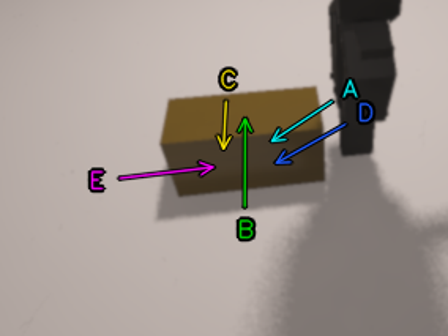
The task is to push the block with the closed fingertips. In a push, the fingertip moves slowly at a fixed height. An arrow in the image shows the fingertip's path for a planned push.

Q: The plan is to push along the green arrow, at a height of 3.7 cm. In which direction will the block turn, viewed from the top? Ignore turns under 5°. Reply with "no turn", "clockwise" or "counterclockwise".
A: no turn
